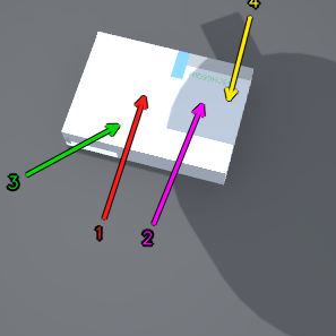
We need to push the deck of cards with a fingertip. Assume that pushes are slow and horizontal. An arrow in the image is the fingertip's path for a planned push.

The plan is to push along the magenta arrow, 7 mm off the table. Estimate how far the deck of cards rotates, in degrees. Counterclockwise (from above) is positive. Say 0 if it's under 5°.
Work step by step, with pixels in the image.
The push goes from (153, 223) to (201, 105).
In the image, it goes mostly up.
The center of mass is at (160, 106).
The push's line passes right of the center of mass.
Pushing up, right of the center of mass, turns it counterclockwise.
Answer: 44
